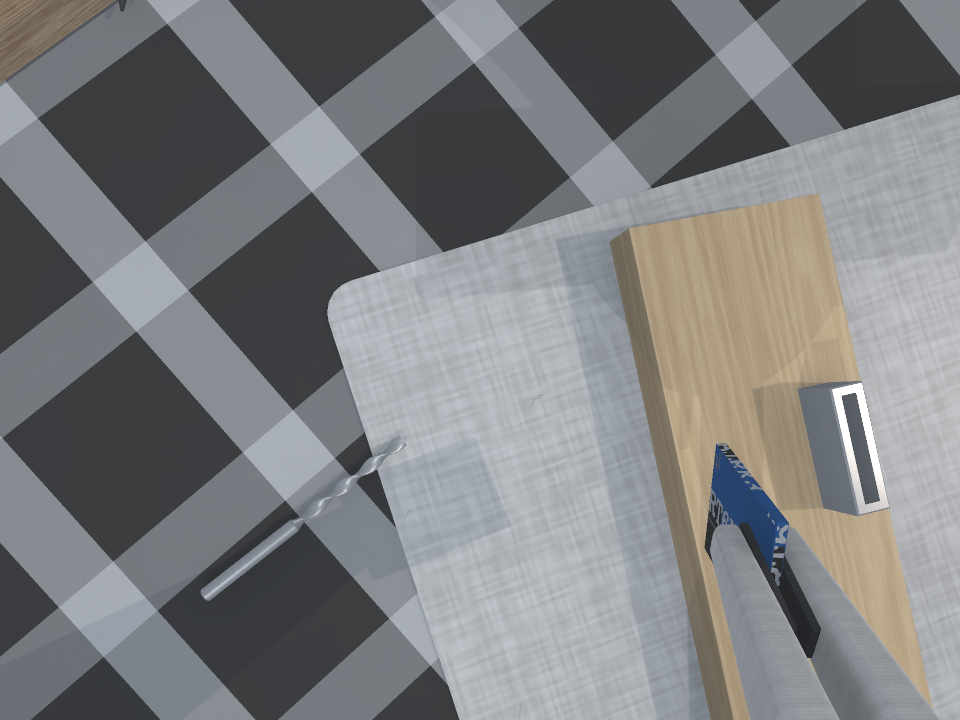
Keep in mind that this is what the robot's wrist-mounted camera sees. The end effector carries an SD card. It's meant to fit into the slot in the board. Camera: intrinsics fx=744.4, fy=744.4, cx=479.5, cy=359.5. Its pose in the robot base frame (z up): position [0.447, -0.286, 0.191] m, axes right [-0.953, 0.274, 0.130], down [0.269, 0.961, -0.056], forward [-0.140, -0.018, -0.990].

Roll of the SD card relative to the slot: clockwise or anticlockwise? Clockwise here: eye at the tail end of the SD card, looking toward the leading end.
clockwise

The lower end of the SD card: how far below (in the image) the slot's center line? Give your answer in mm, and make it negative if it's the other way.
16

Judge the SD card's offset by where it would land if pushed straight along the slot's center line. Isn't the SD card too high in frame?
No

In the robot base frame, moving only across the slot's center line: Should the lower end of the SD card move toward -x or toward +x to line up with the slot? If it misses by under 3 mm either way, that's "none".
-x

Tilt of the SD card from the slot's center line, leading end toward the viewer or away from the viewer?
away

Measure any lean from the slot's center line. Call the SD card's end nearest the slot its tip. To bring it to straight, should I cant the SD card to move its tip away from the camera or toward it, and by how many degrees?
Tip toward the camera, 4°

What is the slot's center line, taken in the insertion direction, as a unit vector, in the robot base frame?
[0.00, 0.00, -1.00]

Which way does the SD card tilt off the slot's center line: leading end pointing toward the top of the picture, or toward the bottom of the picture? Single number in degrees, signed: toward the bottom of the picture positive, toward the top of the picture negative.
-22

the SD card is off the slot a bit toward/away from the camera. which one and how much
toward, 40 mm

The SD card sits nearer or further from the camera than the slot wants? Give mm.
Nearer, 40 mm.

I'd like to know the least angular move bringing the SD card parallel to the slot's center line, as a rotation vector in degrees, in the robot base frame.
[18, -12, 0]
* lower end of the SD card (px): (714, 496)
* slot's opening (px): (860, 448)
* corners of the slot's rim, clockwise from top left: (841, 395), (856, 392), (880, 500), (865, 504)
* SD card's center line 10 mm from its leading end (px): (730, 520)
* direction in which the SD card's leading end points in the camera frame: [0.00, -0.30, 0.95]
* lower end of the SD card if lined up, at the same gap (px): (900, 452)
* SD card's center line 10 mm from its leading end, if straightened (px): (737, 502)
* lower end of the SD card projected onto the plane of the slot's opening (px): (688, 488)
